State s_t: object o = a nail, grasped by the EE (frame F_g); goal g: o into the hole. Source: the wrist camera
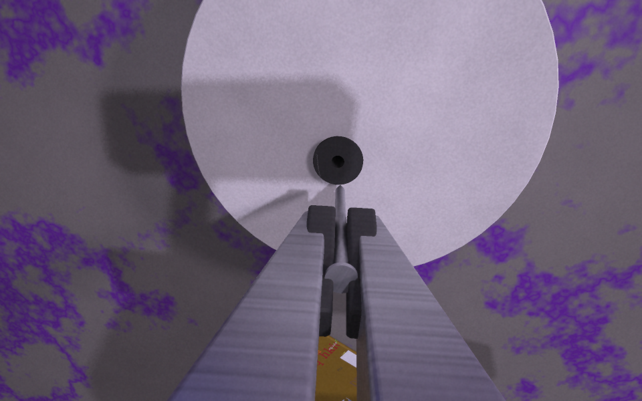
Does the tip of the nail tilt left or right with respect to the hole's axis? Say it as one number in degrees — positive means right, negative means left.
-4.0
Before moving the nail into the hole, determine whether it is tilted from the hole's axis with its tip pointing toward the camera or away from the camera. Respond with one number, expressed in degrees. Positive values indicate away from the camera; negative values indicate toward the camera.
3.6
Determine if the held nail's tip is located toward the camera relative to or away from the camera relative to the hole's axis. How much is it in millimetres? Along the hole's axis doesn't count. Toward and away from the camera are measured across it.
Away, 5.8 mm
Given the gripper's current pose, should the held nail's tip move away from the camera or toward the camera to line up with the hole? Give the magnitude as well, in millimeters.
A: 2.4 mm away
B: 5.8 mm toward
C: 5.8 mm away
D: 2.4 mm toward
B
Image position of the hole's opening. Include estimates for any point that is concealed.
(337, 161)
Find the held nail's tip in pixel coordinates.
(340, 185)
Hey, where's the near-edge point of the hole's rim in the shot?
(339, 155)
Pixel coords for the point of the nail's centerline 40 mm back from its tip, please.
(341, 257)
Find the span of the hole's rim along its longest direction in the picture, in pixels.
13 px
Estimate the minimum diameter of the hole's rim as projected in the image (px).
12 px
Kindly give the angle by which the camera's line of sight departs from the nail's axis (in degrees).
21.1 degrees
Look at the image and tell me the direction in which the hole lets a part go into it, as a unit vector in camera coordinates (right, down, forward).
[0.13, -0.45, 0.88]
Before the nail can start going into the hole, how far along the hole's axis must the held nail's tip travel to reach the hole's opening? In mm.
3.9 mm
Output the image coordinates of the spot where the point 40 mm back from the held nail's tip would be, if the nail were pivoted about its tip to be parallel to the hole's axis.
(325, 264)
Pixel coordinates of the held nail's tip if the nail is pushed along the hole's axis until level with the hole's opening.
(341, 180)
